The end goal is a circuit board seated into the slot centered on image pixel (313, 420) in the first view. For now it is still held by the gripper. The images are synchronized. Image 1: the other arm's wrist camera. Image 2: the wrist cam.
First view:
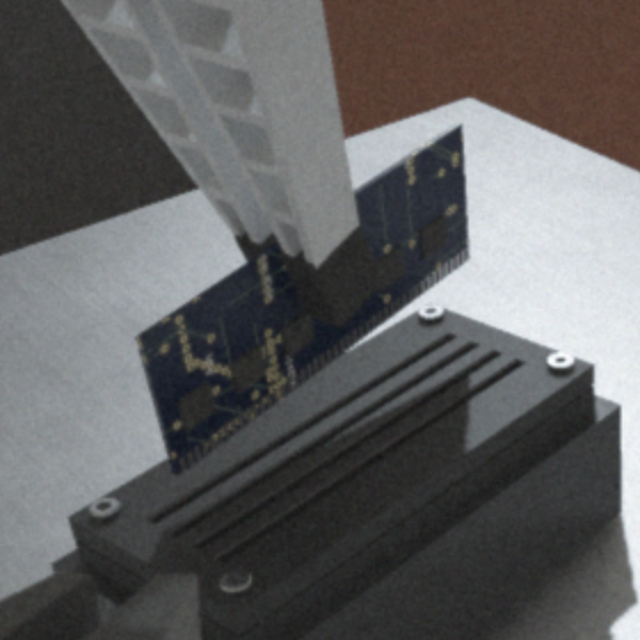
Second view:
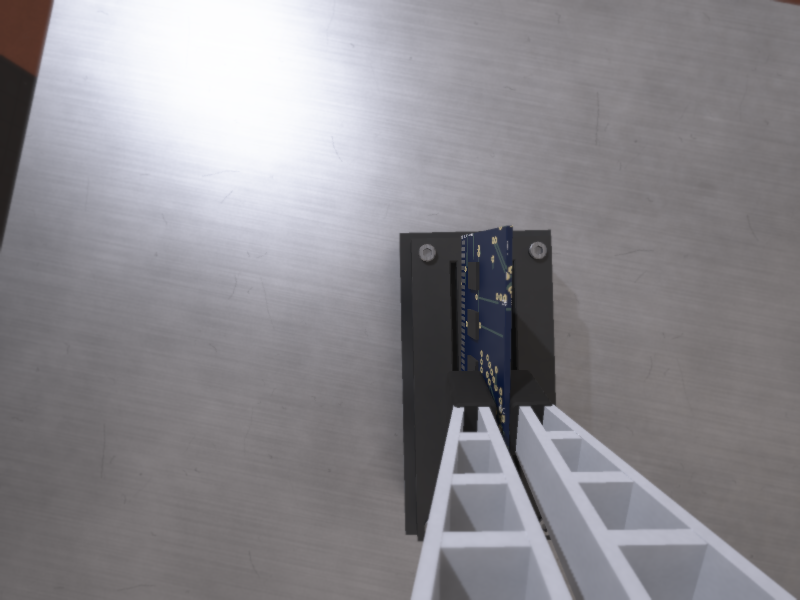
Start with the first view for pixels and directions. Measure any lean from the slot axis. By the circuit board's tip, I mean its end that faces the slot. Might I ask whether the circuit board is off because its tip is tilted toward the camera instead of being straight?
No
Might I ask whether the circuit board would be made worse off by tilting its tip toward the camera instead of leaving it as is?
No
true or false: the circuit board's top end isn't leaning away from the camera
true
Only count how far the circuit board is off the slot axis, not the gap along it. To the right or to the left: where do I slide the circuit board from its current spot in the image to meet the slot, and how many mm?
To the left, 5.7 mm
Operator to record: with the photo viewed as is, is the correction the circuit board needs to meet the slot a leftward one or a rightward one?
Leftward
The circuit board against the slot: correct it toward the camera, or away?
toward the camera
